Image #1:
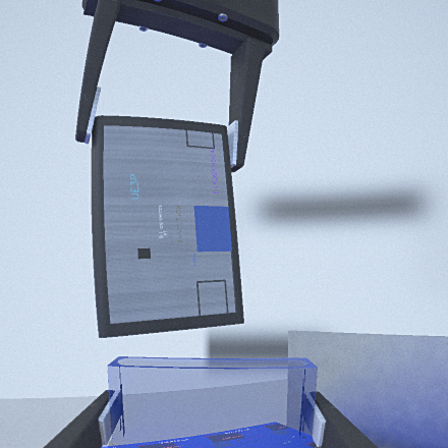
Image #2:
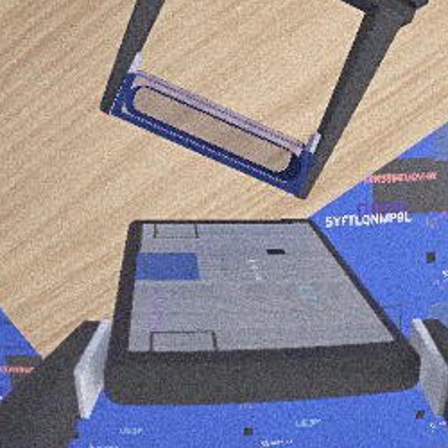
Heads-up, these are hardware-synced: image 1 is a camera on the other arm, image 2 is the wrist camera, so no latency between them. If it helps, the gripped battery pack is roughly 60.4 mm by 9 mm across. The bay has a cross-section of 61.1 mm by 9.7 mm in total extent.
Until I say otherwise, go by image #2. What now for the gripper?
Swing the gripped battery pack's back end 3.2 deg left and 4.9 deg up in the image, pivoting on its leading end. Twist it 22.8 deg clockwise, as seen from its back end. Move the gripped battery pack 2.7 mm left and 30.4 mm up in the image. Then push it straight in.
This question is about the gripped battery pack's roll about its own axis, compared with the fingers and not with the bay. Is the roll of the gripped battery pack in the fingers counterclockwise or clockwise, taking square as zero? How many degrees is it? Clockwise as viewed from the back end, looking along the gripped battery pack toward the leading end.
clockwise, 2.3 deg
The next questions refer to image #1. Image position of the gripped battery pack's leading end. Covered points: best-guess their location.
x=174, y=330
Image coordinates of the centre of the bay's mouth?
x=212, y=363
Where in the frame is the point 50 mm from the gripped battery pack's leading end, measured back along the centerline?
x=166, y=206
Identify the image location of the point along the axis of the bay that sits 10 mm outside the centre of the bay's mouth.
x=212, y=332
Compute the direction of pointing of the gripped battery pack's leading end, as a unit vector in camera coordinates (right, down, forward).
[0.08, 1.00, 0.01]
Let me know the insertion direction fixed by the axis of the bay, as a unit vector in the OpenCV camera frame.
[-0.01, 1.00, 0.07]
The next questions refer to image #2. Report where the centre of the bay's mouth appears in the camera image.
x=214, y=134
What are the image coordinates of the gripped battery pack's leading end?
x=224, y=233
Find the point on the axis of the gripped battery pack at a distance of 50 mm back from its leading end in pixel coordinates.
x=243, y=298
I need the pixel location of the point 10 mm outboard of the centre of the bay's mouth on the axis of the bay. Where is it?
x=214, y=137
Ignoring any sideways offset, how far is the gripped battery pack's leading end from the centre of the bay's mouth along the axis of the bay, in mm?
7.0 mm
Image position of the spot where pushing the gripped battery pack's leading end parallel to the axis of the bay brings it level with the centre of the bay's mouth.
x=223, y=228
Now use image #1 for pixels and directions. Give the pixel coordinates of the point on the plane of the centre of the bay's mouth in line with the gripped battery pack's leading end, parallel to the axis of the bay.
x=174, y=347
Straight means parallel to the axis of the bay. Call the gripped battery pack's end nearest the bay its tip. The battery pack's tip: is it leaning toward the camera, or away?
toward
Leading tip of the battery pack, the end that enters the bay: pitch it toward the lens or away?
Away
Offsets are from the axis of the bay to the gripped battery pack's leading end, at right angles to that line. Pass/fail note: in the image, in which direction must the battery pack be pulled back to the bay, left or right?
Right
